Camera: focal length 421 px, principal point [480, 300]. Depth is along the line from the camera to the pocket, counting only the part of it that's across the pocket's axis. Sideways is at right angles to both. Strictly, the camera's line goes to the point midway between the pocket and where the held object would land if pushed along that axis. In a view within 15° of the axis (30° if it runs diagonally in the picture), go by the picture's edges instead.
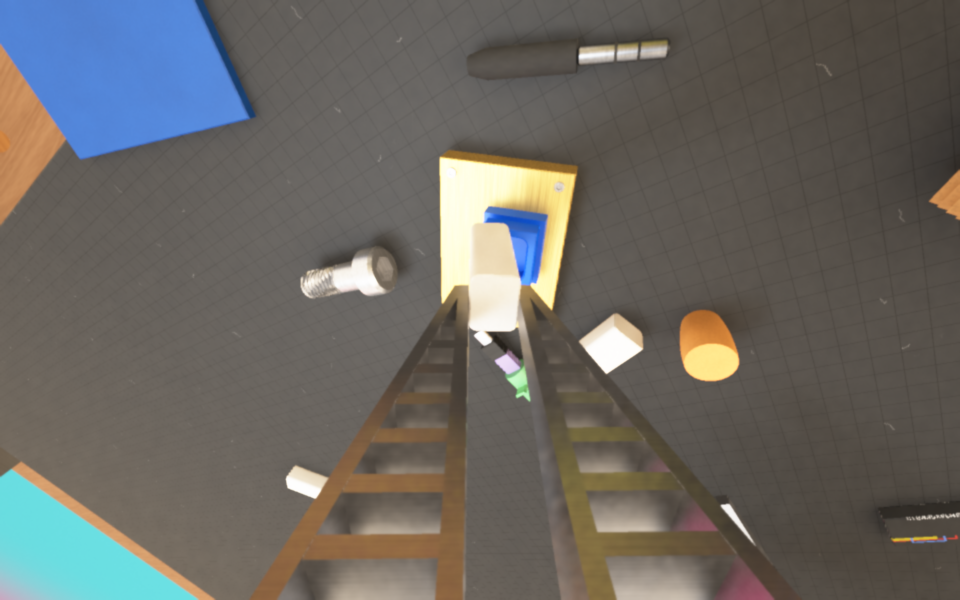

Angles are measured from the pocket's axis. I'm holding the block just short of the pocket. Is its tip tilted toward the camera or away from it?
Away from the camera.

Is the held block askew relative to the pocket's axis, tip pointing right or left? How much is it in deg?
13° left

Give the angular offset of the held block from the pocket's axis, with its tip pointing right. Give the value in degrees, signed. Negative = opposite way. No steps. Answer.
-13

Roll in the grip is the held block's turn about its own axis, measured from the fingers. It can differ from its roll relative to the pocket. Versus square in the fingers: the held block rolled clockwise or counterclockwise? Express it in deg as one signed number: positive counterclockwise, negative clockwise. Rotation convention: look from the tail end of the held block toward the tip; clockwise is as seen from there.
-2

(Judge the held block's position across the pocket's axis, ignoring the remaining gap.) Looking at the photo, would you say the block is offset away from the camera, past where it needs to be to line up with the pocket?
No

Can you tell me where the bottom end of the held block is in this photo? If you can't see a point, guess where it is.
[488, 245]

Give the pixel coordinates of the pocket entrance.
[507, 258]

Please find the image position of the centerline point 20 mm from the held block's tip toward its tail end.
[490, 267]

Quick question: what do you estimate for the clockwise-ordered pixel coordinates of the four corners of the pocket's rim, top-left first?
[490, 234], [527, 240], [522, 281], [488, 274]

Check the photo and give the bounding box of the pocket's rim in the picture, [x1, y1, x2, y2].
[488, 234, 527, 281]

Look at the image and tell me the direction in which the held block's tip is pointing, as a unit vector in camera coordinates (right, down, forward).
[-0.02, -0.48, 0.88]

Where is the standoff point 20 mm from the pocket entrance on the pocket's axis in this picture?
[495, 283]

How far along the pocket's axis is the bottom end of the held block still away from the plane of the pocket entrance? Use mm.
11.5 mm

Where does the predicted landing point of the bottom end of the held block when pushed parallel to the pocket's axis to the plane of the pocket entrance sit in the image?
[495, 233]

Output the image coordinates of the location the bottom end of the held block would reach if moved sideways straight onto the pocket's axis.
[500, 271]

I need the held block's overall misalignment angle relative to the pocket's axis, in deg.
17
